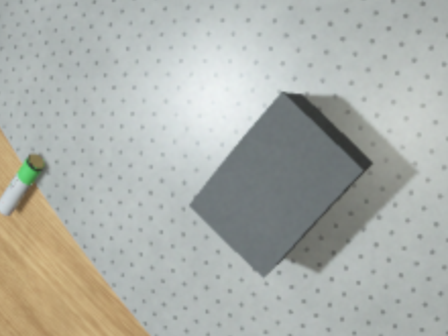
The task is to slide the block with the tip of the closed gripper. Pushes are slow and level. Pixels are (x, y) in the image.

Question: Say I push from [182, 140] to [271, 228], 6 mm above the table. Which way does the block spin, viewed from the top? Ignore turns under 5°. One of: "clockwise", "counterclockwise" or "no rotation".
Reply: counterclockwise
